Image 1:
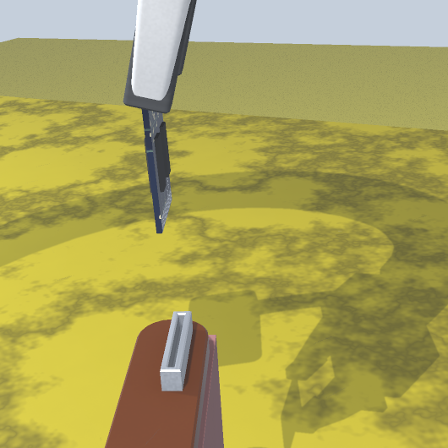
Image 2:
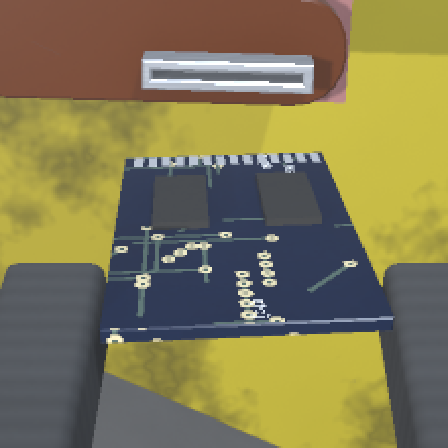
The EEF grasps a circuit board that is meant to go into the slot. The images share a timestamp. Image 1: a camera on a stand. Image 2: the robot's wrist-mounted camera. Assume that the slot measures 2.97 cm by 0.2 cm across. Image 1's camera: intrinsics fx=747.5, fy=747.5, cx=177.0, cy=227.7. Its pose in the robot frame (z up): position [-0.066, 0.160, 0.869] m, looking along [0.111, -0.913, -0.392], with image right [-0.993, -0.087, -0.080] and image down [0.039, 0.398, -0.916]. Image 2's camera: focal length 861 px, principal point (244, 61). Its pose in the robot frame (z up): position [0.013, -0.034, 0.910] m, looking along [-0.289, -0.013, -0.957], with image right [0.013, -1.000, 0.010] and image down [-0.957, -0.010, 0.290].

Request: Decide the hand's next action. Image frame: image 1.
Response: Swing the circuit board's tail end 4° toward the viewer, pivoting on its tip. Roll it 2° clockwise, as seen from its tail end. Then guide it straight in.
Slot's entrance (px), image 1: (176, 338)
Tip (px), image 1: (164, 215)
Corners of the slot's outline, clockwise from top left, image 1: (178, 313), (184, 313), (174, 366), (167, 366)
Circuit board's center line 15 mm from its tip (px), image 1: (158, 164)
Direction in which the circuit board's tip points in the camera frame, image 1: [0.10, 0.94, 0.33]
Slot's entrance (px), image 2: (227, 77)
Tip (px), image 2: (224, 159)
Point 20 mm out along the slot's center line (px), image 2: (226, 113)
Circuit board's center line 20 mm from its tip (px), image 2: (232, 217)
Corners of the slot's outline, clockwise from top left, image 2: (151, 70), (303, 75), (303, 84), (151, 80)
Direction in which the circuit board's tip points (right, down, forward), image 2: [-0.07, -0.26, 0.96]
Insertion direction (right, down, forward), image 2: [-0.01, -0.29, 0.96]
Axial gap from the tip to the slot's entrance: 40.2 mm
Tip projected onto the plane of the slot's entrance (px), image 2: (226, 77)
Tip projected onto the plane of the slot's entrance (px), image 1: (176, 338)
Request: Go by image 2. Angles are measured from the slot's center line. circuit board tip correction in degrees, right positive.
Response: 4
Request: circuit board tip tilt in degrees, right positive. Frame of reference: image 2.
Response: -4
